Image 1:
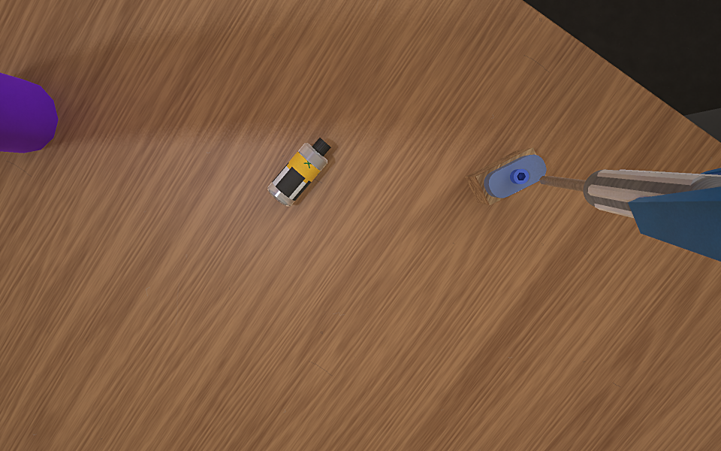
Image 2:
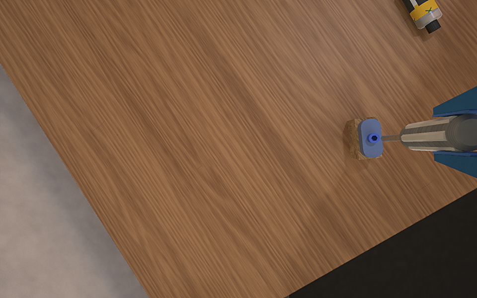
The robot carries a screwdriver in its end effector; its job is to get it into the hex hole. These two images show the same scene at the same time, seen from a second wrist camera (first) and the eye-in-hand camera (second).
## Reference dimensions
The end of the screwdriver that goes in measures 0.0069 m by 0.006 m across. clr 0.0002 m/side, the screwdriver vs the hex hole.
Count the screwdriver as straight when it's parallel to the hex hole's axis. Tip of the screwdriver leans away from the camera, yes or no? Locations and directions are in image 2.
Yes
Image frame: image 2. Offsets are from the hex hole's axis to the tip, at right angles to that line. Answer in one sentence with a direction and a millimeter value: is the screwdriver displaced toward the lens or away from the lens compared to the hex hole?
It is displaced 3 mm toward the lens.
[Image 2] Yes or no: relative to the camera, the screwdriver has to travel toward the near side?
No
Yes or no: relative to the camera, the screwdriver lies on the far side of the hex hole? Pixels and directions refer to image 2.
No
